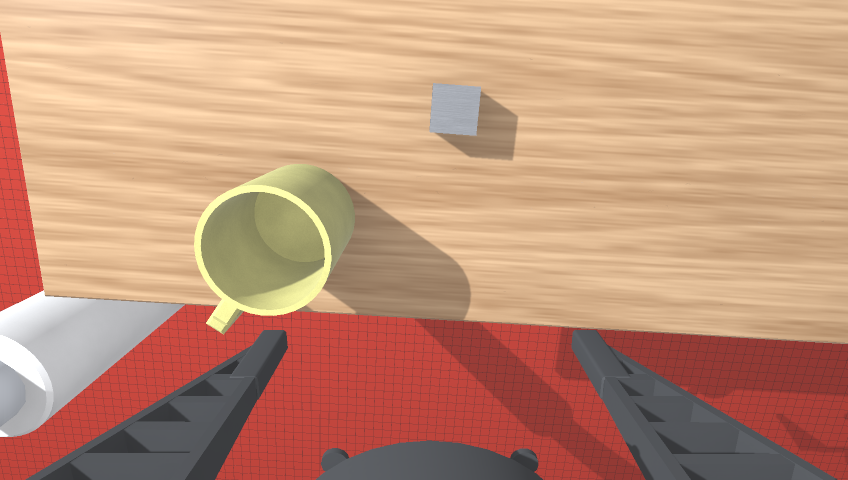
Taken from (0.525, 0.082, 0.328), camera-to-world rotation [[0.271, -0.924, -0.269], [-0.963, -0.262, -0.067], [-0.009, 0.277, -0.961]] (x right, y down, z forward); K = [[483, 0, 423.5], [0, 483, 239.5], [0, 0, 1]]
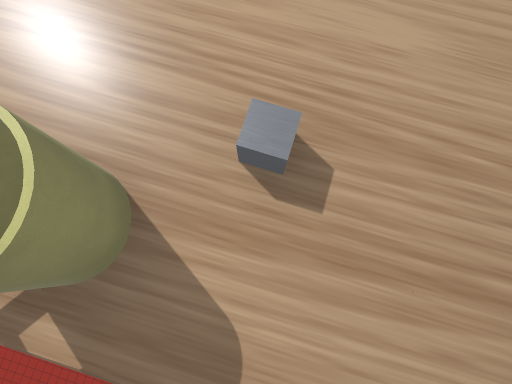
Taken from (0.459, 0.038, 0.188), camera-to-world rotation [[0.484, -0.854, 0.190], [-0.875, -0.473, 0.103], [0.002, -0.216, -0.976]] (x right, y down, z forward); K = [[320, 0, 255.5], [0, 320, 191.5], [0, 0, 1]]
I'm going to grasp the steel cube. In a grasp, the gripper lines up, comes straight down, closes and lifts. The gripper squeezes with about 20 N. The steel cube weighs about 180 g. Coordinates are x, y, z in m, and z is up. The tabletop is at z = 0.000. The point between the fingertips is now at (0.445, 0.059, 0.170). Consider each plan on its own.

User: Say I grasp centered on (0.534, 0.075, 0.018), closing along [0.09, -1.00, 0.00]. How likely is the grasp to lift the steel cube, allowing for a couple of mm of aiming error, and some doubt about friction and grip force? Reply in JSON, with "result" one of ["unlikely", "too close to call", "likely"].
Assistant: {"result": "too close to call"}

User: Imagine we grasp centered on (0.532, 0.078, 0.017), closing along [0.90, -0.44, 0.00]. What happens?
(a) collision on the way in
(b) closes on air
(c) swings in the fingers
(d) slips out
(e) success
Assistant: d

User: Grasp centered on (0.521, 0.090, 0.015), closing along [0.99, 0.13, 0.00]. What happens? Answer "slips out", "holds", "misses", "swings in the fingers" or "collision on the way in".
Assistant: misses
